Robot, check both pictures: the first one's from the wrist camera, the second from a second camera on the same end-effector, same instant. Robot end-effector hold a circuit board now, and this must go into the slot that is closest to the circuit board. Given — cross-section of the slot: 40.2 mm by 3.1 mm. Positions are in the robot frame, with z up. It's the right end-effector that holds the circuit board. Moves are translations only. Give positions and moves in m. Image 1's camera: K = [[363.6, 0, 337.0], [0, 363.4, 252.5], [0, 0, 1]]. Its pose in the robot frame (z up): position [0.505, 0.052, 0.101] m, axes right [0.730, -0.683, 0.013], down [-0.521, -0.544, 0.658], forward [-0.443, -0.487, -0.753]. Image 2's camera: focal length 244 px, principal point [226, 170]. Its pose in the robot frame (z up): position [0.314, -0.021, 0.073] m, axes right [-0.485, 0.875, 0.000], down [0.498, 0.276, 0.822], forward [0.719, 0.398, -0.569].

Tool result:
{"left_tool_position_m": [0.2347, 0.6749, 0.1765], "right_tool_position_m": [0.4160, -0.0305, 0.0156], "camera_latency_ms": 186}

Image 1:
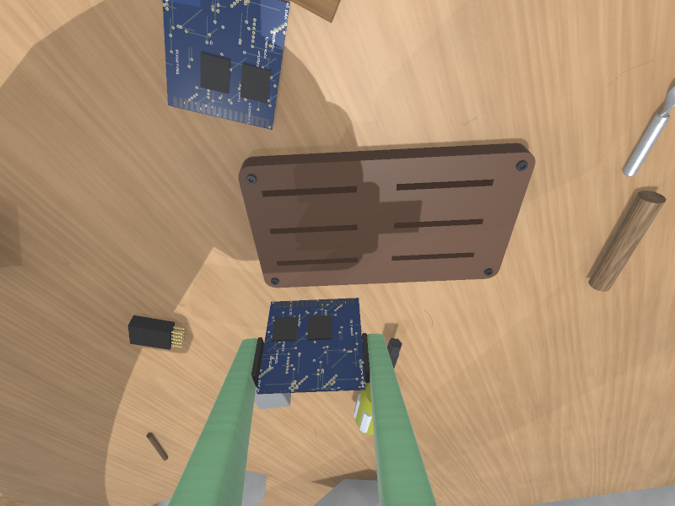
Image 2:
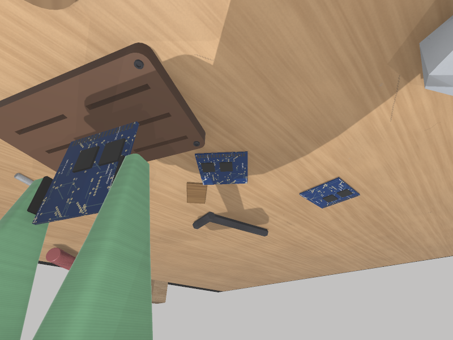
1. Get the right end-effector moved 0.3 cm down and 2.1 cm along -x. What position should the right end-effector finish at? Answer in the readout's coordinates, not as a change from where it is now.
[0.3950, -0.0305, 0.0126]
